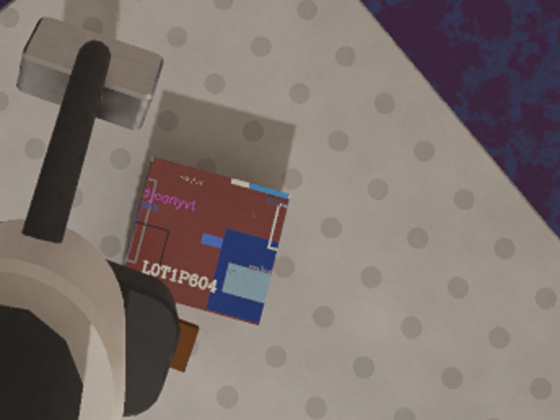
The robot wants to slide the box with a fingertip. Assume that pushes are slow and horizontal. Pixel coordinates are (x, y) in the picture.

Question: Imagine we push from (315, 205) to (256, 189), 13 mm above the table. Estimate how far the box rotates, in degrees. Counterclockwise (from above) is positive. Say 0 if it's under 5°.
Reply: 22
